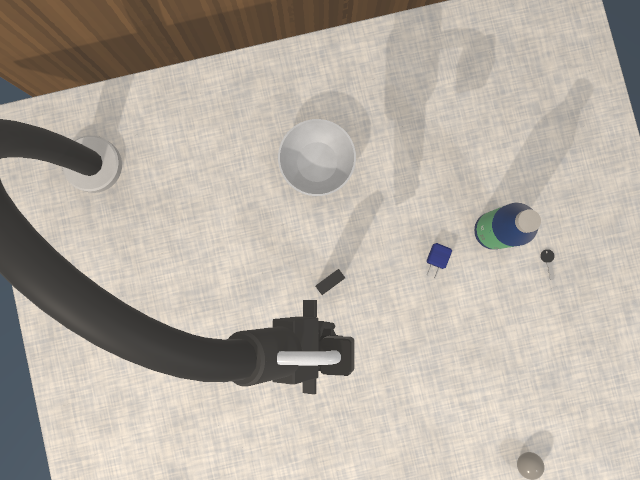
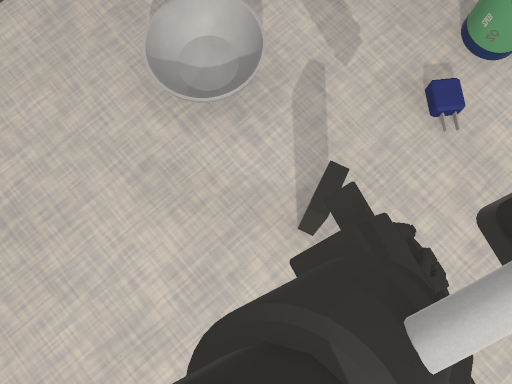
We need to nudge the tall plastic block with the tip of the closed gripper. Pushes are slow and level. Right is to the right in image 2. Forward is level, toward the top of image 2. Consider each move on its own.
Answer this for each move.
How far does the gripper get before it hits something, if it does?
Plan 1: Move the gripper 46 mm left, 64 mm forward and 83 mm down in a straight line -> About 86 mm
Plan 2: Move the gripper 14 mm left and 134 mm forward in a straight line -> All the way
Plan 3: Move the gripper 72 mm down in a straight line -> All the way
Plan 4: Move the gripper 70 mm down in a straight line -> All the way
